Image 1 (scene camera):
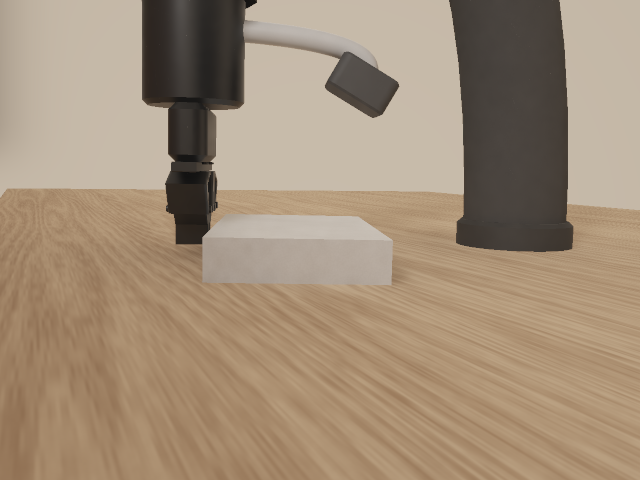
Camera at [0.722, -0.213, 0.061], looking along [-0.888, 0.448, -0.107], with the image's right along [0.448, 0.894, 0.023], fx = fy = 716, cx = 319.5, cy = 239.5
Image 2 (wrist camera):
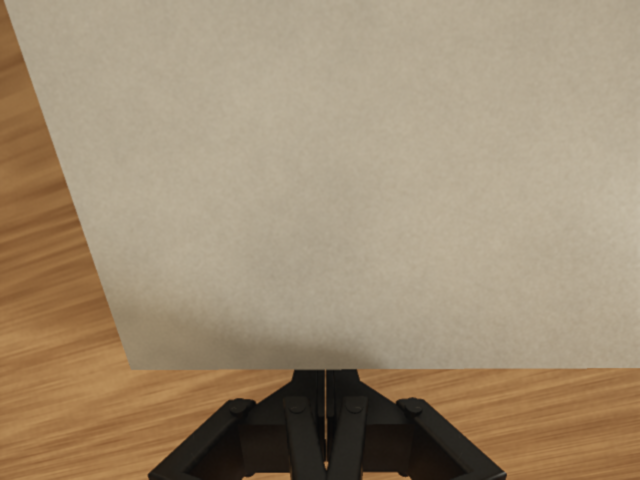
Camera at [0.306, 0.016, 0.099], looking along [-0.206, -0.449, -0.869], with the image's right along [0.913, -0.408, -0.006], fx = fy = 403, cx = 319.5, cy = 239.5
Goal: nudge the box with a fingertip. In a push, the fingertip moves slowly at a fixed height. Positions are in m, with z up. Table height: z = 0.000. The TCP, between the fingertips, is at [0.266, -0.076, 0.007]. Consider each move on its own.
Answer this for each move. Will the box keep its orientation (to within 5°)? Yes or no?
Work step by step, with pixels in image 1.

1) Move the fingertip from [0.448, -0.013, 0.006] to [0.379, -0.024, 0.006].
Center of mass: [294, 243]
Path: [434, 284] to [345, 265]
Looking along the push, its line passes 0.005 m left of the center of mass.
The fingertip meets that side 32° from head-on, so it slides along it, and the force ends up near the center of mass.
Answer: Yes

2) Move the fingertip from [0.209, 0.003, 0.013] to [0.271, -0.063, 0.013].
Center of mass: [294, 243]
Path: [271, 224] to [214, 233]
Looking along the push, its line passes 0.060 m right of the center of mass.
Pushing on the right turns it counterclockwise.
Answer: No

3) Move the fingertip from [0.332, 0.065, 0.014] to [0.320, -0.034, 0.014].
Center of mass: [294, 243]
Path: [428, 238] to [285, 240]
Looking along the push, its line passes 0.001 m left of the center of mass.
That leaves almost no lever to turn it.
Answer: Yes

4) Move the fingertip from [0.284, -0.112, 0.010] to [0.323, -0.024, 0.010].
Center of mass: [294, 243]
Path: [144, 243] to [301, 246]
Looking along the push, its line passes 0.001 m right of the center of mass.
That leaves almost no lever to turn it.
Answer: Yes

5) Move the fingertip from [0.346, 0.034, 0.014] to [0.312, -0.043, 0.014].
Center of mass: [294, 243]
Path: [401, 240] to [267, 238]
Looking along the push, its line passes 0.001 m right of the center of mass.
That leaves almost no lever to turn it.
Answer: Yes

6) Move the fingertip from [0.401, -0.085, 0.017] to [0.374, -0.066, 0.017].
Center of mass: [294, 243]
Path: [256, 254] to [270, 246]
Looking along the push, its line passes 0.001 m left of the center of mass.
That leaves almost no lever to turn it.
Answer: Yes

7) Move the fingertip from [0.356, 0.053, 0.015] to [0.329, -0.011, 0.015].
Center of mass: [294, 243]
Path: [435, 240] to [324, 238]
Looking along the push, its line passes 0.002 m left of the center of mass.
That leaves almost no lever to turn it.
Answer: Yes

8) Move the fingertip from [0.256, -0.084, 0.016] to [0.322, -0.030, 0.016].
Center of mass: [294, 243]
Path: [177, 229] to [292, 237]
Looking along the push, its line passes 0.003 m right of the center of mass.
That leaves almost no lever to turn it.
Answer: Yes
